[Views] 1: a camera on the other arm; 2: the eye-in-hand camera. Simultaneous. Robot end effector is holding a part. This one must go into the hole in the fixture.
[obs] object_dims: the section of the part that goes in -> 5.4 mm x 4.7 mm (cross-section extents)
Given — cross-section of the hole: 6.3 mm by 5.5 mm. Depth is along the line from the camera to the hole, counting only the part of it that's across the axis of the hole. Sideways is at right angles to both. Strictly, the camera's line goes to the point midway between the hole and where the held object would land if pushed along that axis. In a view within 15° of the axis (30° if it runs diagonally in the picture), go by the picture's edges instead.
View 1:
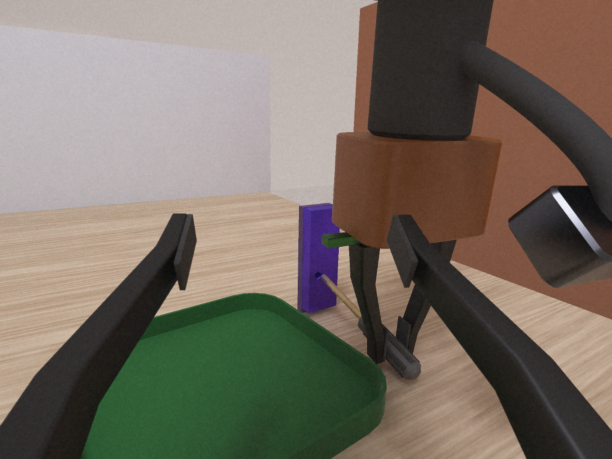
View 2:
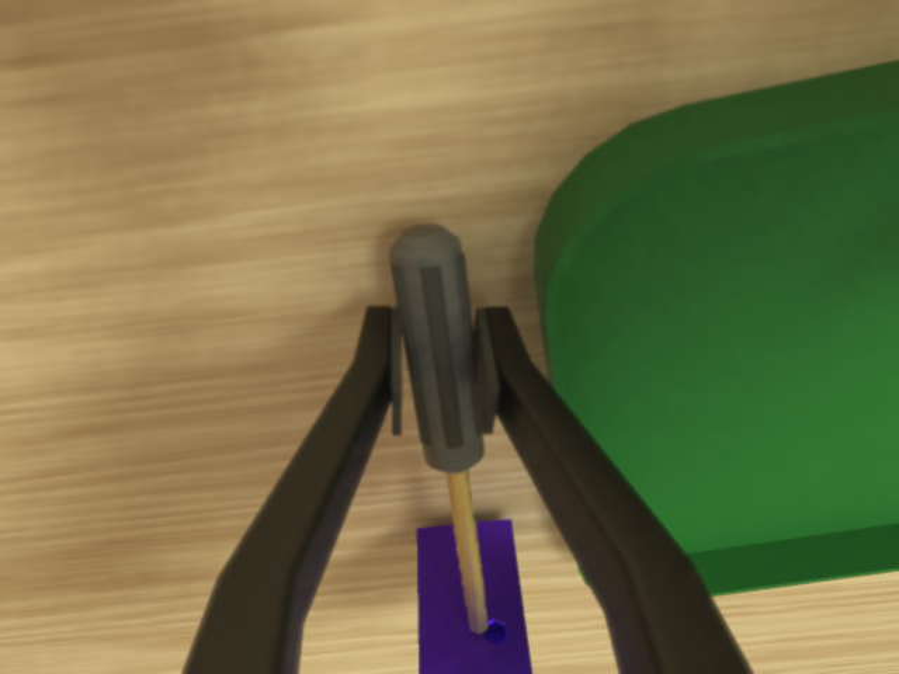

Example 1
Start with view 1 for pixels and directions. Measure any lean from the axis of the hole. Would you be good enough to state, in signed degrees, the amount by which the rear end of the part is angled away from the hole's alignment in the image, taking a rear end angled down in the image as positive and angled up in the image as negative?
+11°
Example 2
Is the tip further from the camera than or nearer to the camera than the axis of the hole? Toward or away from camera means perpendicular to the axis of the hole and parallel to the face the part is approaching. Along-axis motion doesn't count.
Further
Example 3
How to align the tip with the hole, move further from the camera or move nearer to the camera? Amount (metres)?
Nearer, 0.0041 m
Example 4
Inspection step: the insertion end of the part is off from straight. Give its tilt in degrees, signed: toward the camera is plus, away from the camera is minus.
10°
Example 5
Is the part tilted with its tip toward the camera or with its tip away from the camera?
It's tilted 10° with its tip toward the camera.
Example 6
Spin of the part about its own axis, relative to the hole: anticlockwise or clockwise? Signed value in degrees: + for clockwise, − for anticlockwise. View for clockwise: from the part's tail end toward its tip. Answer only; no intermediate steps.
1
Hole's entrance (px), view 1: [317, 275]
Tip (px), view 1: [323, 276]
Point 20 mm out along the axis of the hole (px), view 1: [331, 283]
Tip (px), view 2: [479, 626]
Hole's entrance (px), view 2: [495, 631]
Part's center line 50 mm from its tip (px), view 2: [458, 484]
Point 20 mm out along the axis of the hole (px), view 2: [491, 597]
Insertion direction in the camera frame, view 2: [0.09, 0.74, 0.67]
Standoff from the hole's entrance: 0.0016 m
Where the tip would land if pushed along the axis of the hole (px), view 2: [479, 628]
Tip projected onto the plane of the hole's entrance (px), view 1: [321, 275]
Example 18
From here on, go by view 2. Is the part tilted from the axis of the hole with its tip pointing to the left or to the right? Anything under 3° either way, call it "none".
none
